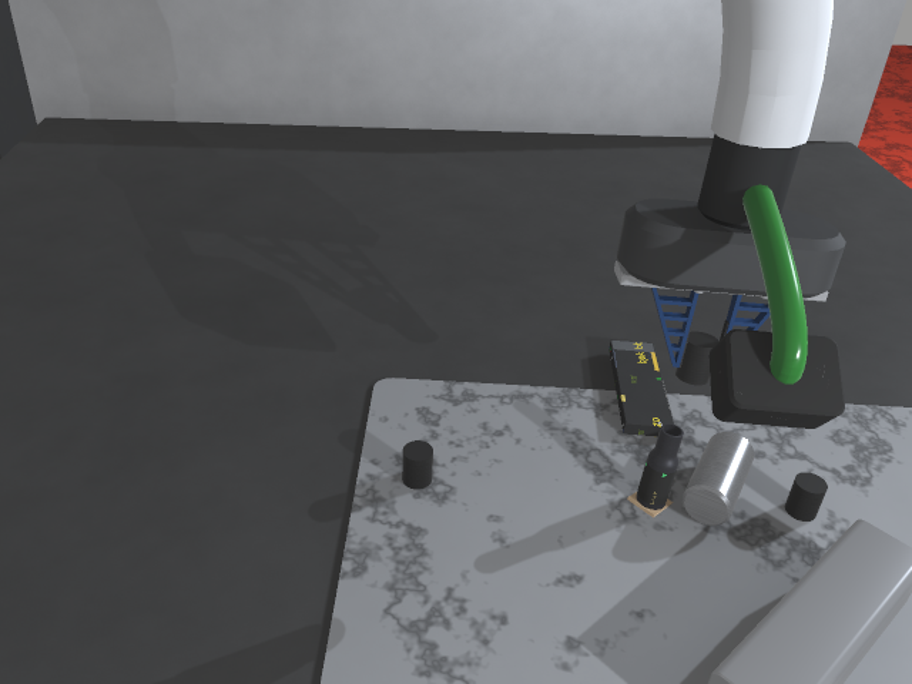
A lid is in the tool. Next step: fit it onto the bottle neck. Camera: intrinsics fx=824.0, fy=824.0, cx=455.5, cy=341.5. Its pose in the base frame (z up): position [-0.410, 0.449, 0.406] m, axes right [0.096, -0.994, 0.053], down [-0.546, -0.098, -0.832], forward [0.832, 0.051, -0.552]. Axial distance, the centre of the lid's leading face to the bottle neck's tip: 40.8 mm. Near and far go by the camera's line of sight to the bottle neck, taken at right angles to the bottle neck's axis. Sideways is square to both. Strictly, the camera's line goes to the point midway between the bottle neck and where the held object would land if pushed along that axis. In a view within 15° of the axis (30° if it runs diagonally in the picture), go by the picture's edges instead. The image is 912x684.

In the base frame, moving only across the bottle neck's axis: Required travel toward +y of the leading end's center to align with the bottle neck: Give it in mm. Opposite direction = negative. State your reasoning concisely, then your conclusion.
Move to the right ≈ -1.6 mm, along [-0.30, -0.95, -0.04]
Move further from the camera ≈ 4.3 mm, along [0.95, -0.29, -0.08]
y: -1.6 × -0.95 + 4.3 × -0.29 = 0.3 mm
So: 0.3
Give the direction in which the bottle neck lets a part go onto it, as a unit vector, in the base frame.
[-0.06, 0.06, -1.00]
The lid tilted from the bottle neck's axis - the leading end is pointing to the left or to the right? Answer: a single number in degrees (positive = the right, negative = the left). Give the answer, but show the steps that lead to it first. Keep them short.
Leading end at (692, 376)
20 mm back along its center line: (700, 345)
If it were straight, that would be at (701, 346)
The difference has a component of 1.4 px to the left
At about 1.89 px/mm, that's 1.4 / 1.89 = 0.7 mm
Its back end leans asin(0.7 / 20) = 2° that way, so its leading end points to the right
So: 2
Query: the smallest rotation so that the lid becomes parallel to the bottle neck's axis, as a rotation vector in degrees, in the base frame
[2, -1, 0]
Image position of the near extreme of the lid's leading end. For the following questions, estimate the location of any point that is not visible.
(689, 384)
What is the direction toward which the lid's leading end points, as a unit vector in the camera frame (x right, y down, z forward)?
[-0.09, 0.87, 0.48]
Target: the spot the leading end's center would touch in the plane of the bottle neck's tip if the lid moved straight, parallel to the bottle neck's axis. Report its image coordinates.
(673, 434)
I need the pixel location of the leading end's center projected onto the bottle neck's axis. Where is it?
(690, 372)
